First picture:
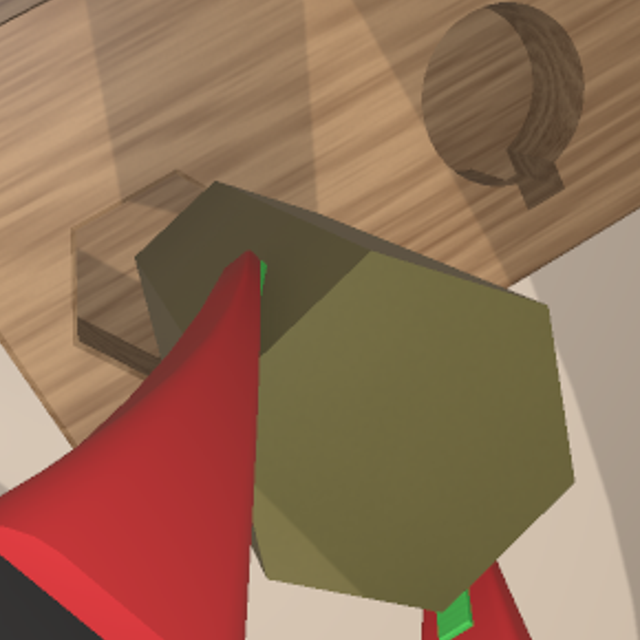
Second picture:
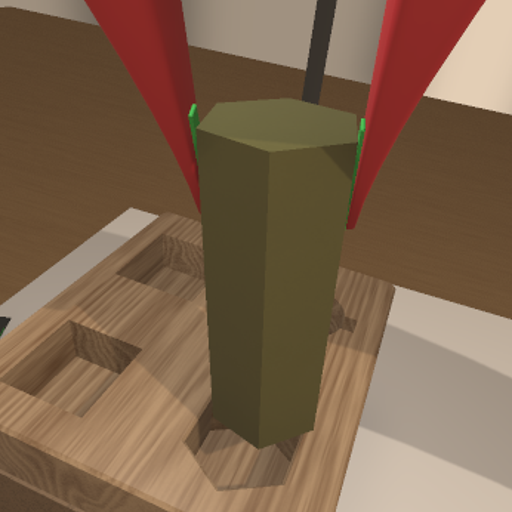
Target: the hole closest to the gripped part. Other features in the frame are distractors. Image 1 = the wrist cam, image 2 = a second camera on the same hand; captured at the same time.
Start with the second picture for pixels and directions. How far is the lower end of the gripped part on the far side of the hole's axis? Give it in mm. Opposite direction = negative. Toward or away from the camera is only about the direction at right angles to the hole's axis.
8.7

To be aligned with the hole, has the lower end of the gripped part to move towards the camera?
yes

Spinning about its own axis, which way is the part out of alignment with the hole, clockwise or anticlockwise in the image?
It's out anticlockwise.

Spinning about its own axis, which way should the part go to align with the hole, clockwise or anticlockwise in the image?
It should go clockwise.

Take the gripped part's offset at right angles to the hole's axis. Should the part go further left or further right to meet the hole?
left

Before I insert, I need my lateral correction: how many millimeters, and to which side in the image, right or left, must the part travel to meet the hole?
5.7 mm, left

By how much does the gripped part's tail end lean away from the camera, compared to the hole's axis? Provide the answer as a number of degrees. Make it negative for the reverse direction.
1

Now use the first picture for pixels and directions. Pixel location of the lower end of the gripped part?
(240, 287)

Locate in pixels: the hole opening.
(175, 286)

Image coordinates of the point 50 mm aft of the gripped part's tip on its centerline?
(300, 341)

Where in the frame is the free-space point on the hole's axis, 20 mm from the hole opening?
(194, 311)

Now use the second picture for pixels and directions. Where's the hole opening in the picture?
(245, 435)

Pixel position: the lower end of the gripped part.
(266, 400)

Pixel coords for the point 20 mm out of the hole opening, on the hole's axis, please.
(250, 401)

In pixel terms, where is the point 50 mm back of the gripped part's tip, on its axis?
(272, 291)

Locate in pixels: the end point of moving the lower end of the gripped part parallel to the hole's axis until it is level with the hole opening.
(263, 417)

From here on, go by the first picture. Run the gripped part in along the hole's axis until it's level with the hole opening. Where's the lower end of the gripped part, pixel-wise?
(228, 274)

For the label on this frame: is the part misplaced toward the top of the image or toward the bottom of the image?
Top

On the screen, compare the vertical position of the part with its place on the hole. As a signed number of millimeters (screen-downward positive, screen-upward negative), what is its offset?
-1.4 mm
